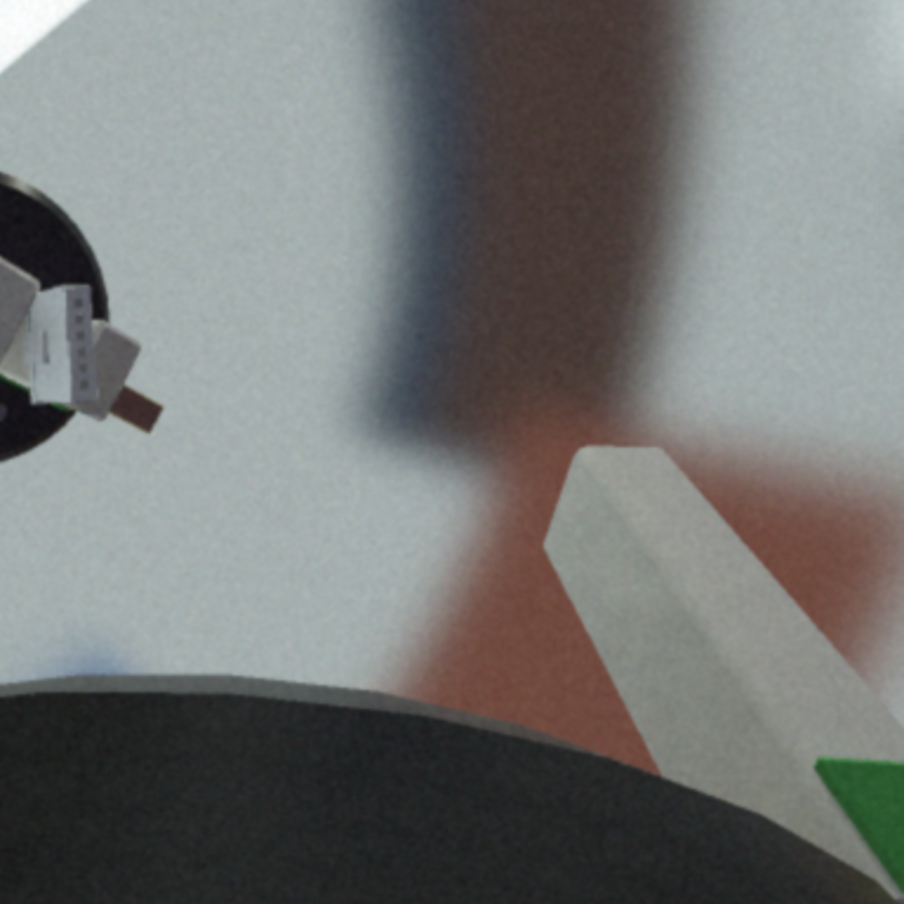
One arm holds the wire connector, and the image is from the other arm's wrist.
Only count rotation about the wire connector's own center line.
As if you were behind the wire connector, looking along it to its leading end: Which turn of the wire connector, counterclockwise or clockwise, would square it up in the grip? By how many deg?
counterclockwise, 30°

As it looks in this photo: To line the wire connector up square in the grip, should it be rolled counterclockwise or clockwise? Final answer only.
clockwise
